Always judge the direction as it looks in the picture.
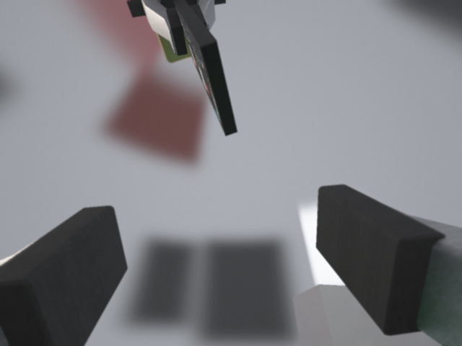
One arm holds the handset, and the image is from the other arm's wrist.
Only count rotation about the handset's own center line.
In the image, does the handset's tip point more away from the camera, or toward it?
Toward
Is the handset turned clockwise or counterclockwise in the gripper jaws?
Counterclockwise
